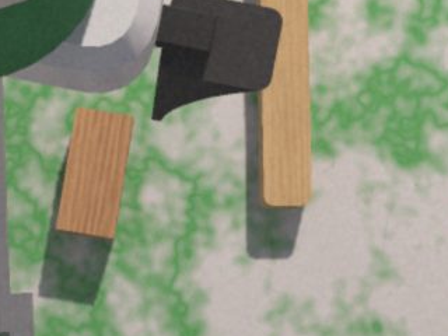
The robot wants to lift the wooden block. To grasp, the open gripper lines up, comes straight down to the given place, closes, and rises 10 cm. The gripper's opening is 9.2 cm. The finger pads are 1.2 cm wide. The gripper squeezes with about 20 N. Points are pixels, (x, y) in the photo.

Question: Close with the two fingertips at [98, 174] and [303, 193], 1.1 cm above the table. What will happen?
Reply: A finger hits the wooden block on the way in.
